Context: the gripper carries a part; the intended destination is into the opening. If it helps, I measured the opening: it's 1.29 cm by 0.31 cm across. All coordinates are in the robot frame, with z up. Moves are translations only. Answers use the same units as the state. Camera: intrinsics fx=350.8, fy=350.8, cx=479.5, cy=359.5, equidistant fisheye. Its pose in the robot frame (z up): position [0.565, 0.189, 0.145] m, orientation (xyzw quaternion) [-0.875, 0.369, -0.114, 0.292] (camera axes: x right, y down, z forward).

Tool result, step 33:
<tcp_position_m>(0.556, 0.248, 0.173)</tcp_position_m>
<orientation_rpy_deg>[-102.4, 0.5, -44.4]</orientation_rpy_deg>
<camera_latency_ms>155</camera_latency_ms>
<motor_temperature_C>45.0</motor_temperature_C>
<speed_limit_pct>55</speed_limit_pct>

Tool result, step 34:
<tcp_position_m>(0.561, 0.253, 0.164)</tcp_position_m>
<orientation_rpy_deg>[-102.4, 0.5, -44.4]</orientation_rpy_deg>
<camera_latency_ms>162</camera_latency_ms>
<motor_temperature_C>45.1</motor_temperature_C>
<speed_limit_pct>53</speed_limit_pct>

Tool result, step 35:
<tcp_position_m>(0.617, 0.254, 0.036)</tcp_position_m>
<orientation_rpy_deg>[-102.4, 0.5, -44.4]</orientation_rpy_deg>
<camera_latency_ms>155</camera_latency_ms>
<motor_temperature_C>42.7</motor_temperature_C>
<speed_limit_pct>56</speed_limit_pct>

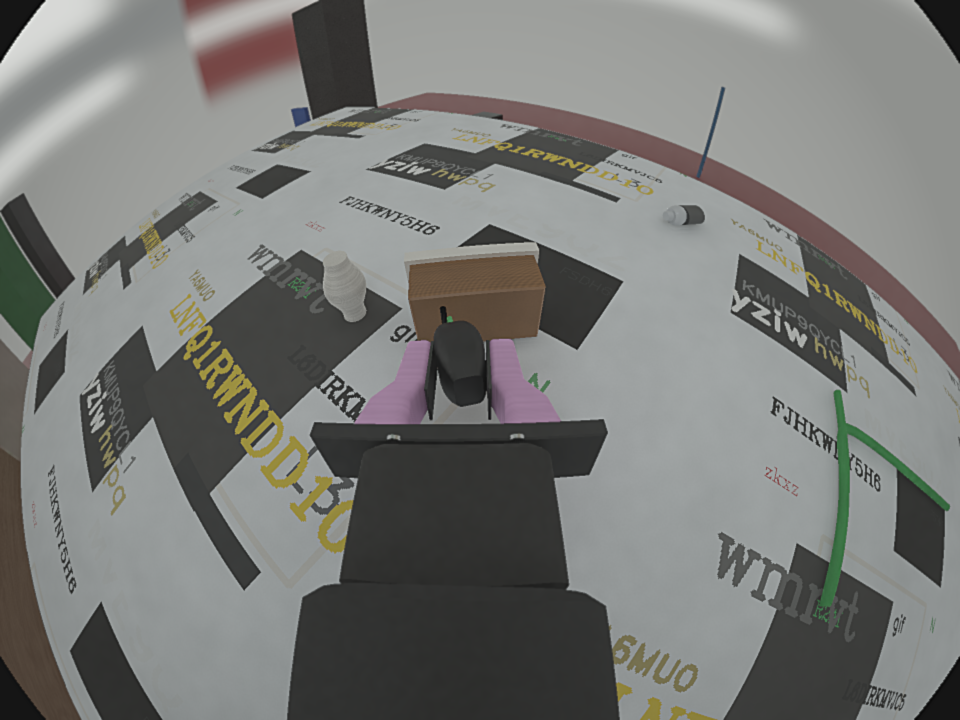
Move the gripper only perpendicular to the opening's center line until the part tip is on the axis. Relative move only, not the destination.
(-0.002, 0.002, -0.003)
